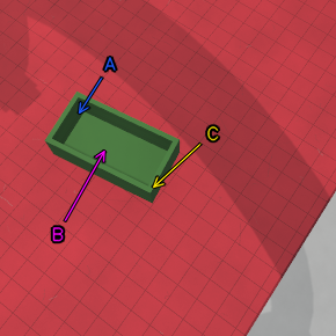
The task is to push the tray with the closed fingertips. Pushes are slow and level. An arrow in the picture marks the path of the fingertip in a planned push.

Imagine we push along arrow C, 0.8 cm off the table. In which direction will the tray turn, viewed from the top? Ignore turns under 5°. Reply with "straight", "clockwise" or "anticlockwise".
clockwise
